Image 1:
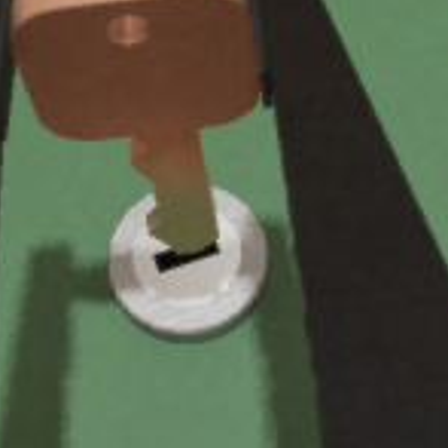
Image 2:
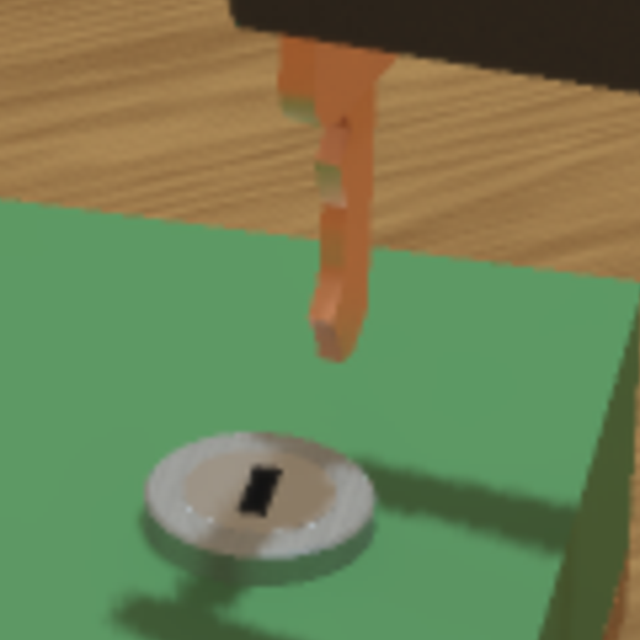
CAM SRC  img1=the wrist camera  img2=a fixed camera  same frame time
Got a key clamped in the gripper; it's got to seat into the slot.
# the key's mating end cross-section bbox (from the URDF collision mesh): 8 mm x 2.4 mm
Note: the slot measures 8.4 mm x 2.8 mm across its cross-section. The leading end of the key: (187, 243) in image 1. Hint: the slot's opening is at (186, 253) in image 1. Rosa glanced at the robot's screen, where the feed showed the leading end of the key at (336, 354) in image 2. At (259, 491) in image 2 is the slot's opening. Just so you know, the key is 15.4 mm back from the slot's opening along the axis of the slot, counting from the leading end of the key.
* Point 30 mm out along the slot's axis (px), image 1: (153, 130)
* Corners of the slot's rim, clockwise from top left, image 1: (152, 255), (214, 234), (220, 252), (158, 273)
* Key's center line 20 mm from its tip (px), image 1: (164, 154)
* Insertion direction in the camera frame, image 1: [0.16, 0.63, 0.76]
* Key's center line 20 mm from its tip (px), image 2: (343, 158)
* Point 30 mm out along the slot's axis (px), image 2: (268, 202)
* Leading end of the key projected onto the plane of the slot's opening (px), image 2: (330, 501)
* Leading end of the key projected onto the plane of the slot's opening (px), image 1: (201, 300)

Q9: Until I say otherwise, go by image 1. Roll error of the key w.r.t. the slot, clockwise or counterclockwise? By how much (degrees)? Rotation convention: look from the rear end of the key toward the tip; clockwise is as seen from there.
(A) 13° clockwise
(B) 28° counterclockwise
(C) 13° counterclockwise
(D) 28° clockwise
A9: A

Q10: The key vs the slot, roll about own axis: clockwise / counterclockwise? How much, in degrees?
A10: 13° clockwise

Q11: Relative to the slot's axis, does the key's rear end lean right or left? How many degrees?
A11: 0°

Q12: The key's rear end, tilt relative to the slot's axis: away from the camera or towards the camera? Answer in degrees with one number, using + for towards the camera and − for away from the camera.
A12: 0

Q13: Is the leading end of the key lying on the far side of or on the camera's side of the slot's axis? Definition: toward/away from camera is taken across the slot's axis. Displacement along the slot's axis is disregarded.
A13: Camera's side

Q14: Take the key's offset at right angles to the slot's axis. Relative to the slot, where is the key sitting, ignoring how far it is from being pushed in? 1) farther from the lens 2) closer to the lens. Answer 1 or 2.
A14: 2

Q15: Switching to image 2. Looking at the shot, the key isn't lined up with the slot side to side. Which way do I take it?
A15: Left

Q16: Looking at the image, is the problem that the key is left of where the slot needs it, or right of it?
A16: It's right of it.

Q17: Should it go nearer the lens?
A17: No

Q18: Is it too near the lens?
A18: Yes
